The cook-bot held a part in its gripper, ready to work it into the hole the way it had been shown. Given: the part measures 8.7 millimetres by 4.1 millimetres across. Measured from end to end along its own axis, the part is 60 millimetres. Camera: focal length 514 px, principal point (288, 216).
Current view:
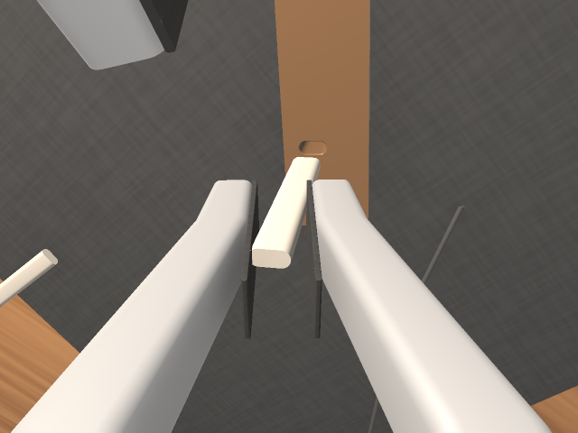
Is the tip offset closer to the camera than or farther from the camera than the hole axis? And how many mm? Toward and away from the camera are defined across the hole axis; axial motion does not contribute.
farther, 0.1 mm
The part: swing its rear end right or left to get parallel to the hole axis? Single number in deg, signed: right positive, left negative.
0
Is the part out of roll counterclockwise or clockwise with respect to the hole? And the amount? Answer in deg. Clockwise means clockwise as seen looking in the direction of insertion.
clockwise, 3 degrees
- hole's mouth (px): (312, 147)
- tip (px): (306, 163)
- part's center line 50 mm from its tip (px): (278, 235)
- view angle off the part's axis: 19 degrees
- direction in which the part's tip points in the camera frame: [0.15, -0.40, 0.90]
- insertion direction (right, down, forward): [0.15, -0.40, 0.90]
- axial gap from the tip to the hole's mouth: 16.7 mm
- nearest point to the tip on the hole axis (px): (306, 163)
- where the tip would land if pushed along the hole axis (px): (312, 148)
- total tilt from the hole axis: 0 degrees
